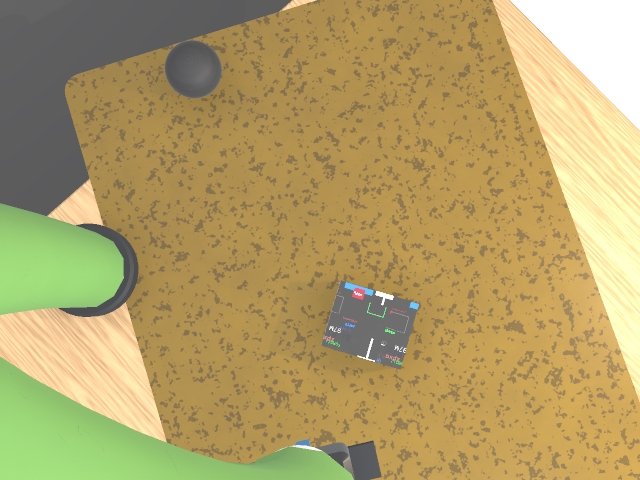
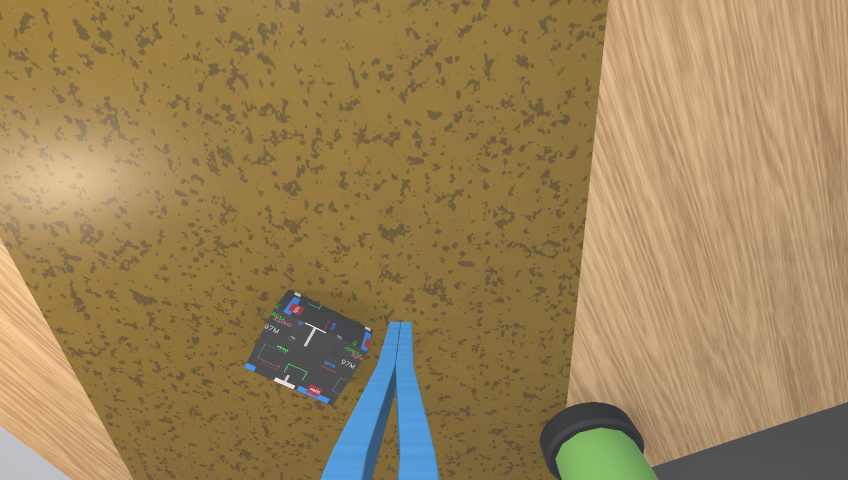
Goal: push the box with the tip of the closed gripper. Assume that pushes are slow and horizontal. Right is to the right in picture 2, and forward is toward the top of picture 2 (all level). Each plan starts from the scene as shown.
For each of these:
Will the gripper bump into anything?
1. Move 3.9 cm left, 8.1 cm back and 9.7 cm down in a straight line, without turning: Yes
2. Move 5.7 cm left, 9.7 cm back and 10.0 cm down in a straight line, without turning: Yes
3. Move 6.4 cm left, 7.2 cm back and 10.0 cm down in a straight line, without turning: Yes
